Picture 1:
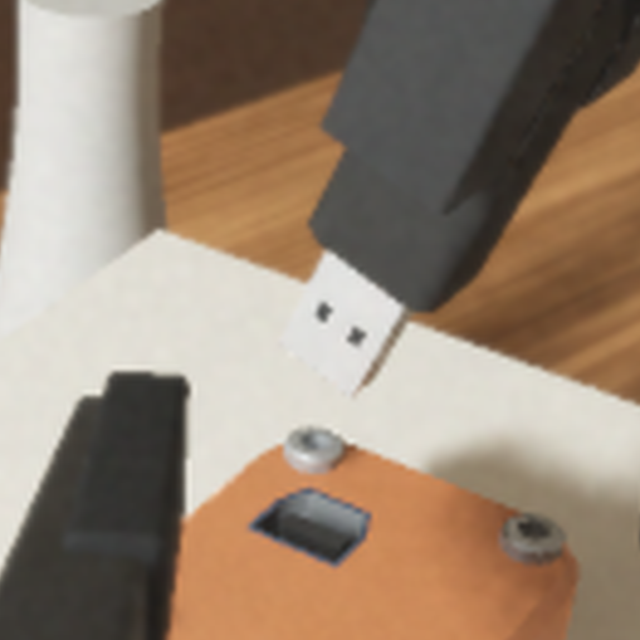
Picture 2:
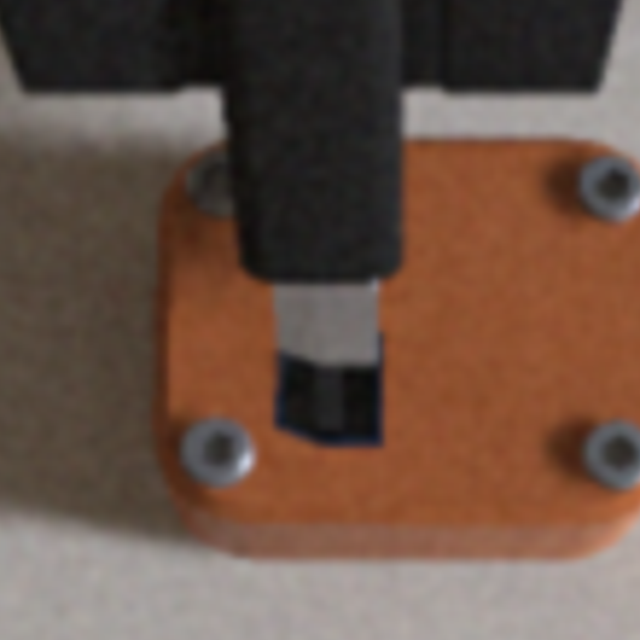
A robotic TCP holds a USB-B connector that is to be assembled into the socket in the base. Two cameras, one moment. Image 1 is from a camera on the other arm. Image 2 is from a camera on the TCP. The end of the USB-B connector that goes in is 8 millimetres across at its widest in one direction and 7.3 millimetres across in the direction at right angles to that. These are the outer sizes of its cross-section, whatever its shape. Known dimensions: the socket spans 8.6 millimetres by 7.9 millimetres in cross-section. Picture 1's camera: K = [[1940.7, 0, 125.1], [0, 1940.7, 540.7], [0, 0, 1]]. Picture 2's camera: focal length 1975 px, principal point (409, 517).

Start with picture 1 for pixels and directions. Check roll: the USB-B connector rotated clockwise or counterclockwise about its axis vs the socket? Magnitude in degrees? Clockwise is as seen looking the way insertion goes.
0.5° clockwise
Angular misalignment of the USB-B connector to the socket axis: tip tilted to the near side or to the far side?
Far side
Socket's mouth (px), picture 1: (315, 523)
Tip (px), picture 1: (334, 355)
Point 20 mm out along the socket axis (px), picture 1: (336, 340)
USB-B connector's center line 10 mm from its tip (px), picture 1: (381, 270)
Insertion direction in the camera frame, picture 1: [-0.03, 0.79, 0.62]
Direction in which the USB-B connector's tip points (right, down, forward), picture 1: [-0.31, 0.64, 0.70]
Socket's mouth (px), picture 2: (330, 389)
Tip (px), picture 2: (329, 319)
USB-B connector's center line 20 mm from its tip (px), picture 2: (318, 133)
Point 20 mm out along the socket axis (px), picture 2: (330, 313)
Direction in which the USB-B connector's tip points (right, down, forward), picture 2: [0.00, 0.52, 0.86]
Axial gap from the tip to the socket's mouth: 18.5 mm
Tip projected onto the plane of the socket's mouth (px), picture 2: (329, 389)
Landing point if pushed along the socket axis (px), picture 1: (315, 523)
